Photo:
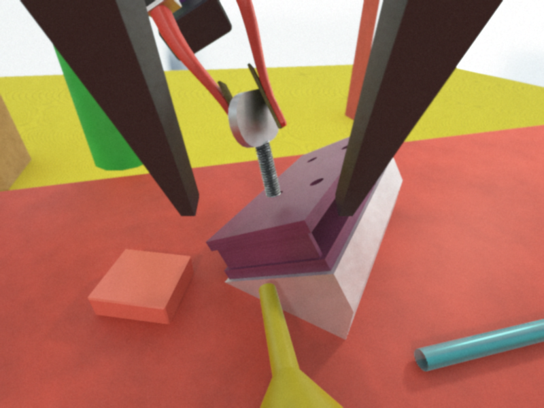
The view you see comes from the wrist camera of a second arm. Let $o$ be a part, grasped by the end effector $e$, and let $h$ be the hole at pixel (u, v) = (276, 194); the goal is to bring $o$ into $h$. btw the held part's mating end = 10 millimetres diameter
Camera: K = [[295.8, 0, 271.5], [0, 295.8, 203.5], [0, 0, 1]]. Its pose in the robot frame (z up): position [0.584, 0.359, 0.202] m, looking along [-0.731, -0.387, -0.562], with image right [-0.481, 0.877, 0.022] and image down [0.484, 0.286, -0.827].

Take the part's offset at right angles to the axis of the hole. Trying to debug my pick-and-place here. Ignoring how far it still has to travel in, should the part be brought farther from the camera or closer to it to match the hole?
Farther

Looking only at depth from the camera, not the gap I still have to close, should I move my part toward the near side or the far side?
Toward the far side.

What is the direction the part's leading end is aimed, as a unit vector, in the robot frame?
[0.07, 0.30, -0.95]

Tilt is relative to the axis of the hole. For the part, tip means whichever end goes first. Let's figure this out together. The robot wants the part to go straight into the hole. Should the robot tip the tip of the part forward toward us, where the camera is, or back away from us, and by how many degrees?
Forward toward us, 7 degrees.

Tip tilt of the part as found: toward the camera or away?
As found, the tip is tilted 7° away from the camera.

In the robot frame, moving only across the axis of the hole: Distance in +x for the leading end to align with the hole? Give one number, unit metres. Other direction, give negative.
-0.0228

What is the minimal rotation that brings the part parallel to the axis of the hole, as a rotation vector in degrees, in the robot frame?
[16, 3, 2]

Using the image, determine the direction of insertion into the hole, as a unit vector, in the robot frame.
[0.00, 0.55, -0.84]

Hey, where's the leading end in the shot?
[273, 195]

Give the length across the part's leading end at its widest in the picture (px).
15

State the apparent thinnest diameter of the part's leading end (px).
5

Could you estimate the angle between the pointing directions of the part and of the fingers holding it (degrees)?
18

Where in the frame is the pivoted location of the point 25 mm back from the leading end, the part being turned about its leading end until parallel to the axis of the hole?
[255, 160]

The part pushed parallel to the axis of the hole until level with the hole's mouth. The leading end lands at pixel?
[278, 204]
